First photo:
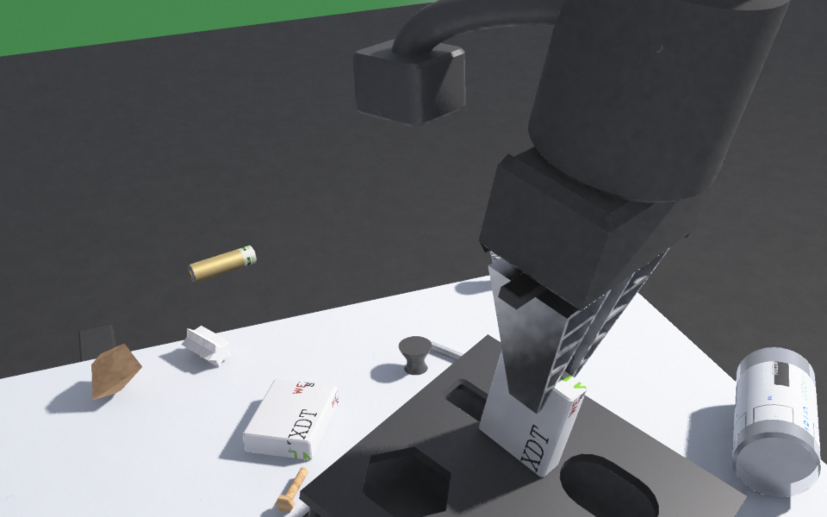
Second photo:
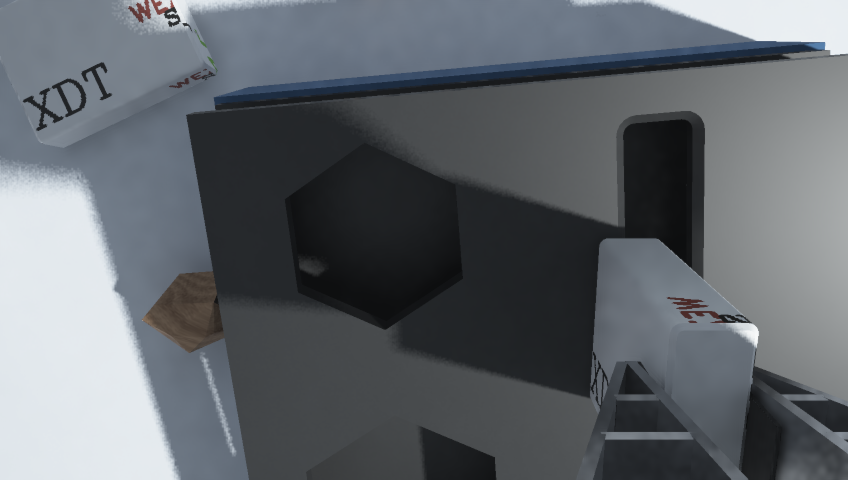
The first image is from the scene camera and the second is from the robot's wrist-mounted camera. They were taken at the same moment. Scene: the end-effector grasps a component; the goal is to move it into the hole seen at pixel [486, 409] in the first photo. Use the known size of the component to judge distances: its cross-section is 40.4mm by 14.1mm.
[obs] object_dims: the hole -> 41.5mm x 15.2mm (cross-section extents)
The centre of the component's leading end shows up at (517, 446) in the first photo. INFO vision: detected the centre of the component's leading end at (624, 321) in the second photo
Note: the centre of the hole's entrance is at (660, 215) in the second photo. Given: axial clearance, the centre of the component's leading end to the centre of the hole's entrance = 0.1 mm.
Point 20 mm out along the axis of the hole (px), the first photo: (494, 381)
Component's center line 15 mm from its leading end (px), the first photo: (524, 425)
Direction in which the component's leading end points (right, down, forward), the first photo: [-0.16, 0.78, 0.61]
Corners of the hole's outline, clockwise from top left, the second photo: (625, 125), (695, 119), (694, 299), (628, 304)
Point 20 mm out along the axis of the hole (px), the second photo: (691, 238)
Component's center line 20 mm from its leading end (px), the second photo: (648, 356)
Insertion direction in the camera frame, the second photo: [0.00, -0.27, 0.96]
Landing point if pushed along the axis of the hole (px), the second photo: (623, 320)
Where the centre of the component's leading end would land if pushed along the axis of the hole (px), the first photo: (517, 446)

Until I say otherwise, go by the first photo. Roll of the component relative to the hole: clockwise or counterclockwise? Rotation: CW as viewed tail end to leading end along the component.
Clockwise

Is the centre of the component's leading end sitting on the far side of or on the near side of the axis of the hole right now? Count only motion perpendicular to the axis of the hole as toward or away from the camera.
Near side
